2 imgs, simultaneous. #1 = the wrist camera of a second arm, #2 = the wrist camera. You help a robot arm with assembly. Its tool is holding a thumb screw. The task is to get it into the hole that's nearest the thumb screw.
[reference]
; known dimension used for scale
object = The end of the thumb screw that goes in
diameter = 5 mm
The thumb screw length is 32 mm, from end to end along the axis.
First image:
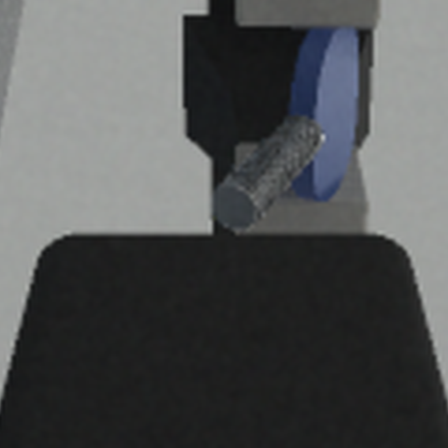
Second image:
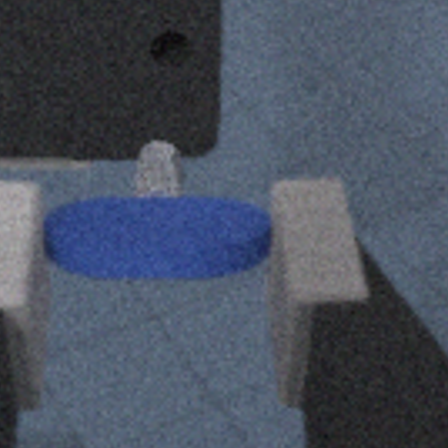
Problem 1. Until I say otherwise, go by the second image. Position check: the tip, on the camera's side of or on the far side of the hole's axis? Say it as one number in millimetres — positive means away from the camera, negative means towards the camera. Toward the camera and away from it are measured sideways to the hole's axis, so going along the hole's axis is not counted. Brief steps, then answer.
The second image: tip at (159, 161), hole at (171, 49)
The first image: tip at (233, 208), hole at (273, 302)
Let g be the gap along the axis, d the offset away from the second image's camera, and s the offset to the right in the second image
s ≈ -1.8 mm
In the second image it looks 12.8 mm out along the axis: 0.56 g + 0.83 d + 0.01 s = 12.8
In the first image it looks -3.1 mm across the axis (right is positive): -1.0 d + 0.09 s = -3.1
Solving: g = 18.5 mm, d = 2.9 mm
So: 2.9
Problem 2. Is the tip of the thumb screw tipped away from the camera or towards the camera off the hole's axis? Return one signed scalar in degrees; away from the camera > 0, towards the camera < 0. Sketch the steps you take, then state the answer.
If it were straight, the thumb screw would be seen about 40° from end-on
It's seen about 16° from end-on
Its back end leans 40 - 16 = 24° towards the camera, so its tip points away from the camera
So: 24
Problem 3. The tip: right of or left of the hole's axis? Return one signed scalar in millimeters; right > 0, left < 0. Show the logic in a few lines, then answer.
Tip at (159, 161), hole at (171, 49)
Gap along the axis ≈ 18.4 mm
Pushed straight in, it lands at (158, 69)
Its miss has a component of 14.1 px left
Scale that way ≈ 7.85 px/mm
Offset = 14.1 / 7.85 = 1.8 mm
So: -1.8
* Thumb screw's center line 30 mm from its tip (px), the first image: (339, 95)
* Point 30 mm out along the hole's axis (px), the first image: (262, 137)
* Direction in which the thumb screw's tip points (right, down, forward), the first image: [-0.41, 0.33, -0.85]
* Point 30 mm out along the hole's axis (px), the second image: (177, 210)
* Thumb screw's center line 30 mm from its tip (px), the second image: (156, 255)
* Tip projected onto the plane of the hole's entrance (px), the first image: (235, 321)
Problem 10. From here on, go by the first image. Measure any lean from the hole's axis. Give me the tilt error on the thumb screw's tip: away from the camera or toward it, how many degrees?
Toward the camera, 2°
